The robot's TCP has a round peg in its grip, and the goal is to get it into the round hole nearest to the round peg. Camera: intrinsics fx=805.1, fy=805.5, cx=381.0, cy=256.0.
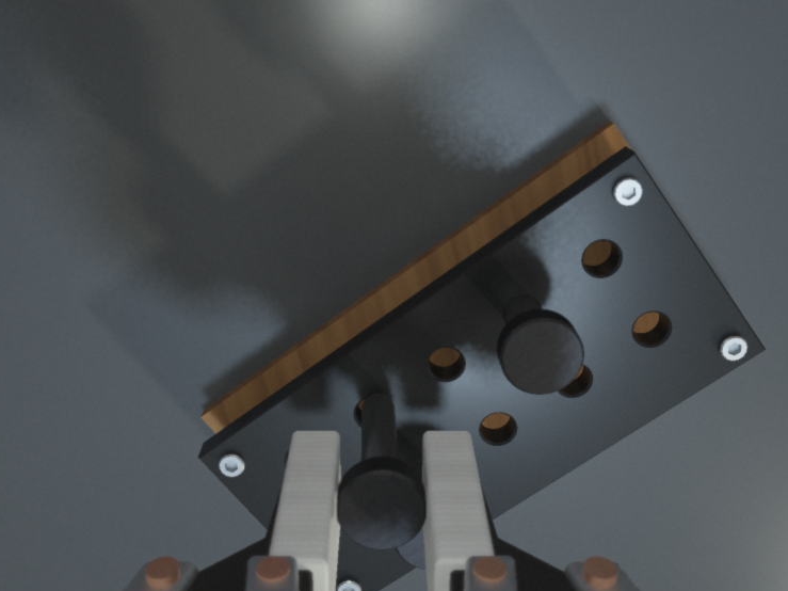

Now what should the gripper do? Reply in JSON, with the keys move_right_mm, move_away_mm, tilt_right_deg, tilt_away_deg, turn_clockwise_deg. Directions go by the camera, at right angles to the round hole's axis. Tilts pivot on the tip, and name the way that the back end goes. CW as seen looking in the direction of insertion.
{"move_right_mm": -1.1, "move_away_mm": 2.3, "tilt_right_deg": -1, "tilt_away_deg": 2, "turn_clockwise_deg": 0}
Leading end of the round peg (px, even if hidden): [378, 407]
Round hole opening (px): [372, 413]
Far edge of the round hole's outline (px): [372, 428]
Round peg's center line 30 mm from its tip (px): [380, 483]
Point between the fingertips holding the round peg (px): [381, 473]
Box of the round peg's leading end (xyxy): [365, 395, 391, 419]
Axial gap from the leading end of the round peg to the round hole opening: 1 mm
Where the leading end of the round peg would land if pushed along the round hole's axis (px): [378, 404]
